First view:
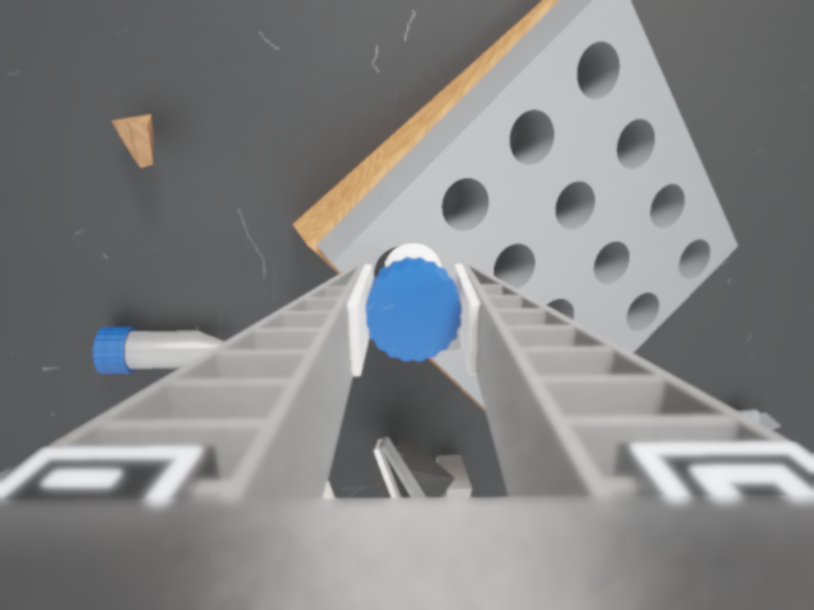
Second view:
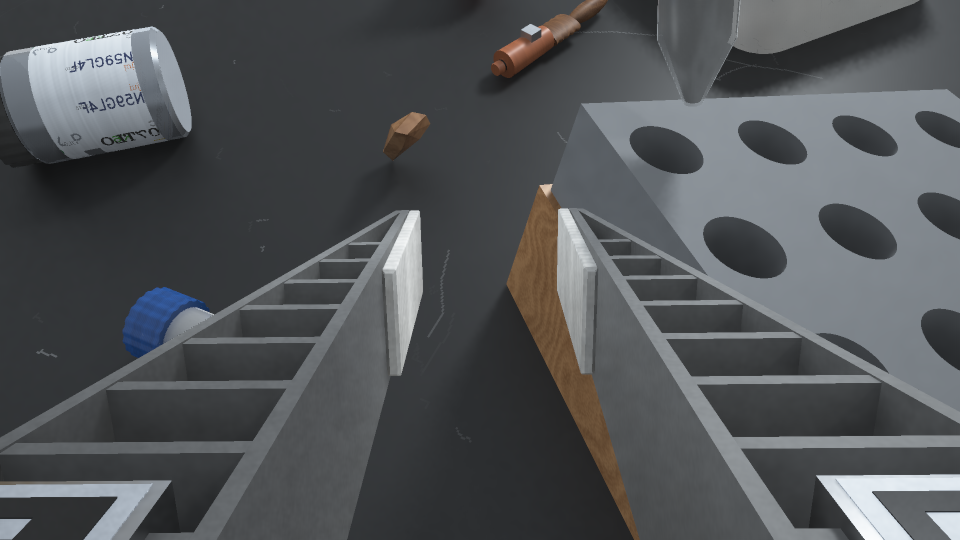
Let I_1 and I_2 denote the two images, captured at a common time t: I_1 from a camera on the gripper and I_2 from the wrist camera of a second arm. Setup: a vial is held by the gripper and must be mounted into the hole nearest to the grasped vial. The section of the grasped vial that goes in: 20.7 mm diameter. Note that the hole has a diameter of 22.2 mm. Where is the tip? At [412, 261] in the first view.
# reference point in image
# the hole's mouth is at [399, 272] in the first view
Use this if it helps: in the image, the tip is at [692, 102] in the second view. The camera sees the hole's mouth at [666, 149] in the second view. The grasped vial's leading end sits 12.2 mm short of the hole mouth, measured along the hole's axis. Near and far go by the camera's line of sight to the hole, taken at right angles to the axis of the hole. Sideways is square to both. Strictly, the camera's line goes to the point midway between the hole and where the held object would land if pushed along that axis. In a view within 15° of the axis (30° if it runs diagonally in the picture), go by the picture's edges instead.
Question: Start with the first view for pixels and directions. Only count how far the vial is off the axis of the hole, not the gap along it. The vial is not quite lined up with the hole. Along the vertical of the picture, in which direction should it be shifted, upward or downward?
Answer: Downward

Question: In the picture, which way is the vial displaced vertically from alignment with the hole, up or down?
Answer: Up

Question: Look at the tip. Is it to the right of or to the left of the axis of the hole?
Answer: Right

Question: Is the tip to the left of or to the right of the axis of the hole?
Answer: Right

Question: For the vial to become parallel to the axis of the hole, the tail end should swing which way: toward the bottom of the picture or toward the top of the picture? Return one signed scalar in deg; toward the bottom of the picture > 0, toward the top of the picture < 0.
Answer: +3

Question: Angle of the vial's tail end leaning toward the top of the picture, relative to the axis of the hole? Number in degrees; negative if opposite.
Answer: +3

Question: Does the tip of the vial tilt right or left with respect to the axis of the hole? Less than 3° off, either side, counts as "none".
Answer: Right

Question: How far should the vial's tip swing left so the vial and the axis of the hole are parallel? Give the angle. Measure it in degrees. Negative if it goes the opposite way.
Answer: +21
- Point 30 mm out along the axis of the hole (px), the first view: [426, 294]
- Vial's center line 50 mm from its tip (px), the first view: [413, 297]
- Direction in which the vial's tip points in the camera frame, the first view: [0.01, -0.30, 0.96]
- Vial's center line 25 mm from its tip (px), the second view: [697, 13]
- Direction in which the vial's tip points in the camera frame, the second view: [0.11, 0.81, 0.57]
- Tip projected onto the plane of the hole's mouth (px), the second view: [675, 138]
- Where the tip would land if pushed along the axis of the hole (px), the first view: [402, 254]

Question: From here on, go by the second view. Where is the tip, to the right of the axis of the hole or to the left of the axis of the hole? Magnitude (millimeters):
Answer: Right, 1 mm

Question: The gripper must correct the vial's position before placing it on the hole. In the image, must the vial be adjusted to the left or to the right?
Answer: To the left
